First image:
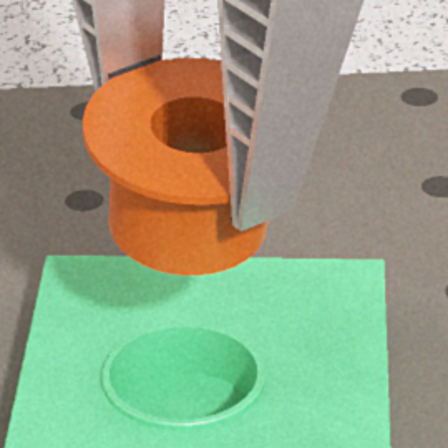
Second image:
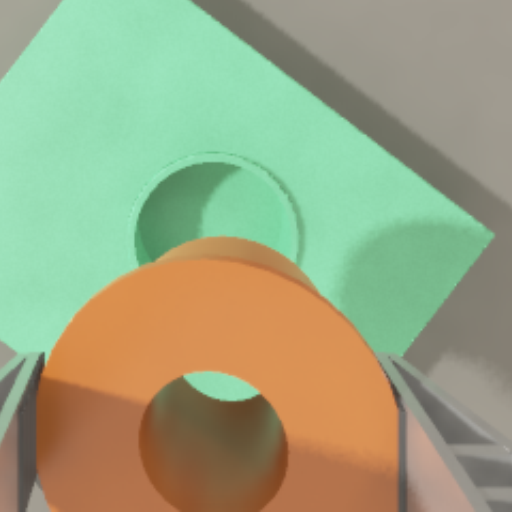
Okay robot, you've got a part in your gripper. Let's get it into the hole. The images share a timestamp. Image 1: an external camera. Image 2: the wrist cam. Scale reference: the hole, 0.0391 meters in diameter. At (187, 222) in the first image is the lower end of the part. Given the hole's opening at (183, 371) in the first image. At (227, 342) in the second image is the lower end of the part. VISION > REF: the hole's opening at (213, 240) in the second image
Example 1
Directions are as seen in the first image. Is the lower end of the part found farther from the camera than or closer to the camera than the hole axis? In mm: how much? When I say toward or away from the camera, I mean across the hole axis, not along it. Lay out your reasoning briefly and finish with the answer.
The first image: leading end at (187, 222), hole at (183, 371)
The second image: leading end at (227, 342), hole at (213, 240)
Let g be the gap along the axis, d the offset away from the first image's camera, and s the offset to the right in the first image
s ≈ 1.6 mm
In the first image it looks 36.7 mm out along the axis: 0.78 g + 0.62 d = 36.7
In the second image it looks -0.1 mm across the axis (right is positive): 0.75 d - 0.66 s = -0.1
Solving: g = 46.0 mm, d = 1.3 mm
Answer: farther, 1.3 mm
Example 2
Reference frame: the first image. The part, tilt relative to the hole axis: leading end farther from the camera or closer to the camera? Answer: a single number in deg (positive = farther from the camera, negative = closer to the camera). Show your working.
If it were straight, the part would be seen about 57° from end-on
It's seen about 50° from end-on
Its rear end leans 57 - 50 = 7° closer to the camera, so its leading end points farther from the camera
Answer: 7
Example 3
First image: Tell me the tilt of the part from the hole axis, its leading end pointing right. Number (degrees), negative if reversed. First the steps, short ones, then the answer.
Leading end at (187, 222)
20 mm back along its center line: (192, 157)
If it were straight, that would be at (186, 150)
The difference has a component of 6.0 px right
At about 4.23 px/mm, that's 6.0 / 4.23 = 1.4 mm
Its rear end leans asin(1.4 / 20) = 4° that way, so its leading end points left
Answer: -4
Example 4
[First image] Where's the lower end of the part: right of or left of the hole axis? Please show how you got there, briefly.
Leading end at (187, 222), hole at (183, 371)
Gap along the axis ≈ 45.7 mm
Pushed straight in, it lands at (189, 368)
Its miss has a component of 6.3 px right
Scale that way ≈ 3.8 px/mm
Offset = 6.3 / 3.8 = 1.7 mm
Answer: right
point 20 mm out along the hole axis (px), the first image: (182, 310)
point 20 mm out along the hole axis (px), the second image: (217, 273)
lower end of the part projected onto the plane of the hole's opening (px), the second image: (213, 248)
